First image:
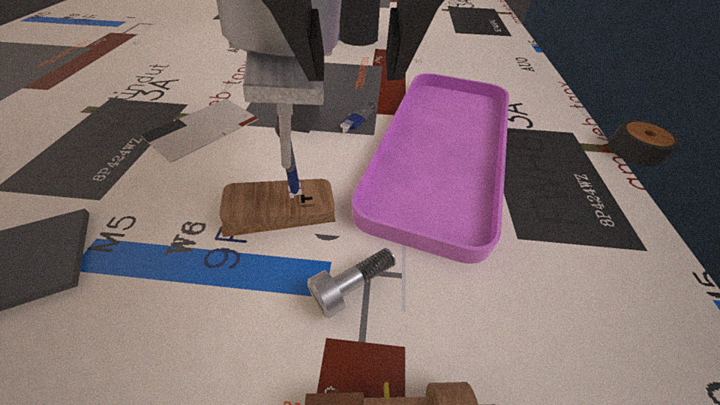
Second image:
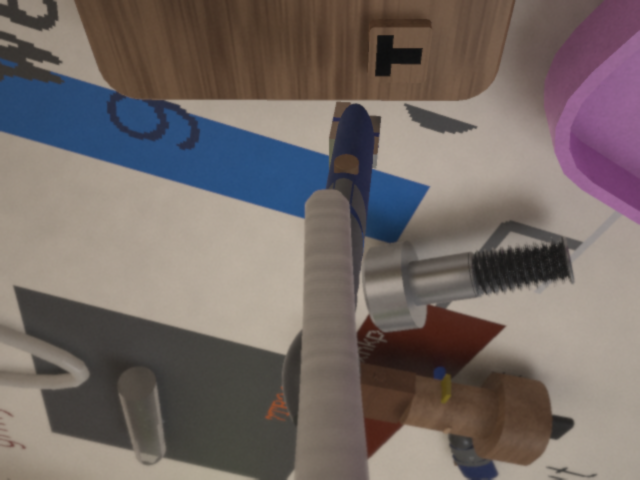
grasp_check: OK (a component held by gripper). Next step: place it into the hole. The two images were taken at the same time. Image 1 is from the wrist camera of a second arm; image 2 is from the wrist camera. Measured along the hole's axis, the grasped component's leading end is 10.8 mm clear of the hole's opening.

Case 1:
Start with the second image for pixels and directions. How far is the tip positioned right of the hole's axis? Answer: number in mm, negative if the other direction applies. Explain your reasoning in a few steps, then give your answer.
Tip at [358, 121], hole at [398, 56]
Gap along the axis ≈ 10.8 mm
Pushed straight in, it lands at [358, 84]
Its miss has a component of 42.3 px left
Scale that way ≈ 5.83 px/mm
Offset = 42.3 / 5.83 = 7.3 mm
So: -7.3

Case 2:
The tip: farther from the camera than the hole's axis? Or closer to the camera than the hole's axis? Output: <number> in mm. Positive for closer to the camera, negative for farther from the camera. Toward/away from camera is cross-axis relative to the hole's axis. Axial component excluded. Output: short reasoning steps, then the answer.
The second image: tip at [358, 121], hole at [398, 56]
The first image: tip at [296, 193], hole at [306, 198]
Let g be the gap along the axis, d the offset away from the second image's camera, and s the offset to the right in the second image
s ≈ -7.2 mm
In the second image it looks 9.1 mm out along the axis: 0.51 g + 0.86 d + 0.06 s = 9.1
In the first image it looks 3.3 mm out along the axis: 0.69 g - 0.72 d + 0.12 s = 3.3
Solving: g = 10.9 mm, d = 4.6 mm
So: -4.6

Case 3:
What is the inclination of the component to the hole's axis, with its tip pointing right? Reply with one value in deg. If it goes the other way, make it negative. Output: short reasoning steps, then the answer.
Tip at [358, 121]
10 mm back along its center line: [353, 159]
If it were straight, that would be at [359, 161]
The difference has a component of 5.9 px left
At about 6.6 px/mm, that's 5.9 / 6.6 = 0.9 mm
Its rear end leans asin(0.9 / 10) = 5° that way, so its tip points right
So: 5

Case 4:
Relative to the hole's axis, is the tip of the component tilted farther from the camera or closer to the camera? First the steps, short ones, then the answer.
Tip at [358, 121]
10 mm back along its center line: [353, 159]
If it were straight, that would be at [359, 161]
The difference has a component of 2.2 px closer to the camera
At about 5.09 px/mm, that's 2.2 / 5.09 = 0.4 mm
Its rear end leans asin(0.4 / 10) = 2° that way, so its tip points farther from the camera
So: farther
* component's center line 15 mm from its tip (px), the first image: [292, 175]
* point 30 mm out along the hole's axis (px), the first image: [305, 163]
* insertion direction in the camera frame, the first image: [-0.11, 0.68, 0.73]
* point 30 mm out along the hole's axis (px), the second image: [411, 175]
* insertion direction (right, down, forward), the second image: [0.04, -0.75, 0.66]
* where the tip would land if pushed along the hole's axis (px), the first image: [296, 205]

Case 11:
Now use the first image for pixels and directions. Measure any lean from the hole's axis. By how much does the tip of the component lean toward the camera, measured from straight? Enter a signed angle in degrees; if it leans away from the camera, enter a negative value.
2°

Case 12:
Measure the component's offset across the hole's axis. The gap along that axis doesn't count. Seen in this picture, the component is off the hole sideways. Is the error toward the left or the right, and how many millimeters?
Toward the left, 6.5 mm

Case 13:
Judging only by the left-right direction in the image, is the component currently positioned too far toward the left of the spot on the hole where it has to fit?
Yes
